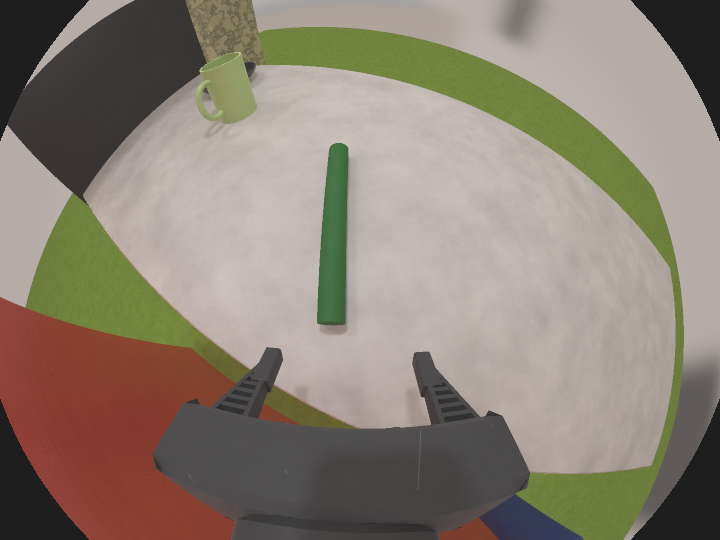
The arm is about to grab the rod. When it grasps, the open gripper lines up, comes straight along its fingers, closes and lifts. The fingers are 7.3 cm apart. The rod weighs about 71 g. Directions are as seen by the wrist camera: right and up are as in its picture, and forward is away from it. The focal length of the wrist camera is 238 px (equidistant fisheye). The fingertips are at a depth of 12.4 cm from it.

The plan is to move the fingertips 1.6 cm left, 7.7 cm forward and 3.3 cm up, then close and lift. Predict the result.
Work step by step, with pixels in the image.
Open fingertips: [291, 287] and [375, 289]
Their height above the table: 0.6 cm
Way in: clear.
The fingers overlap it by 2.4 cm from their tips.
Width at the pads: 2.2 cm
Once gripped, the pads press on it head-on.
Weight: about 71 g
Center of mass: [334, 218]
The pads can hold that.
Answer: It's held firmly, and lifts cleanly.

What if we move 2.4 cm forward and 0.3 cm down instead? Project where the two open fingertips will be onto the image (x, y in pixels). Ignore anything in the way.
[293, 347] and [404, 350]

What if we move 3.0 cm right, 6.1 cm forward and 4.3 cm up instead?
[342, 275] and [433, 277]

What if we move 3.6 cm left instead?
[228, 348] and [348, 359]
